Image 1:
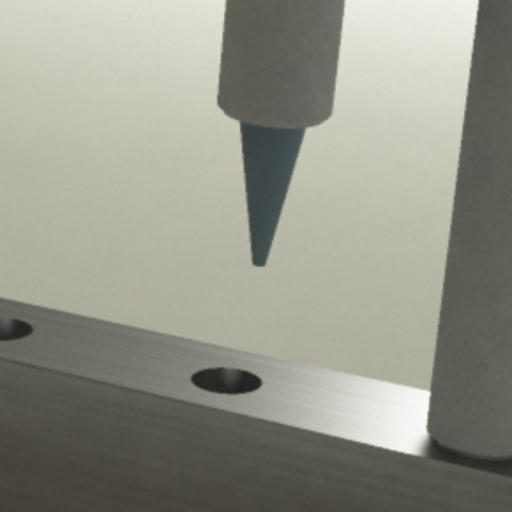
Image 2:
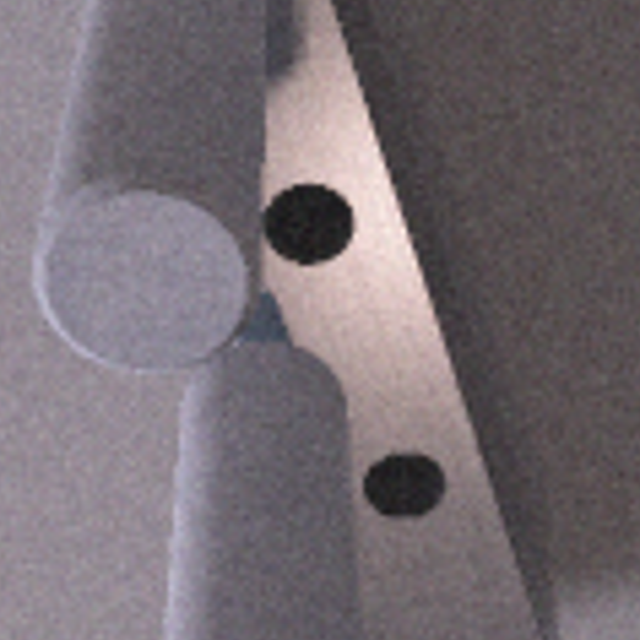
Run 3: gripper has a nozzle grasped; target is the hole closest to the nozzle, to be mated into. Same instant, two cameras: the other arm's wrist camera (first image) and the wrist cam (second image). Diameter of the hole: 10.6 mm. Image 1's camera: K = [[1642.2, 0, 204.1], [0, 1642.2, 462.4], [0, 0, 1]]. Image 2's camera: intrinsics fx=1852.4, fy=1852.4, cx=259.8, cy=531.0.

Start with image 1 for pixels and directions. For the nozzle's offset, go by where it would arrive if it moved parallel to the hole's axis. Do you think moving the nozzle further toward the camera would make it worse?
No
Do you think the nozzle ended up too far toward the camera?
No
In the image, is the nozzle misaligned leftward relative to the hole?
No
